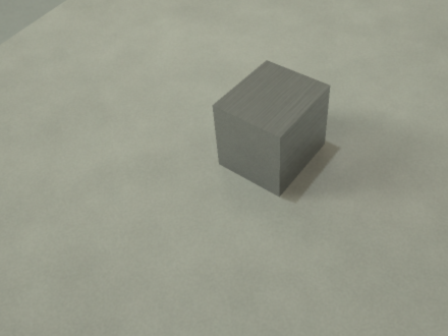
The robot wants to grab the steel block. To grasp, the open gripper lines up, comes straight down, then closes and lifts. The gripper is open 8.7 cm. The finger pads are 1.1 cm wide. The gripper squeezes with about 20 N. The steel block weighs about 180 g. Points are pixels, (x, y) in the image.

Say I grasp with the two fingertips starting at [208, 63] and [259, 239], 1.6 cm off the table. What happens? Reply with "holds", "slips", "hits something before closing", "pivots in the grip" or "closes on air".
slips
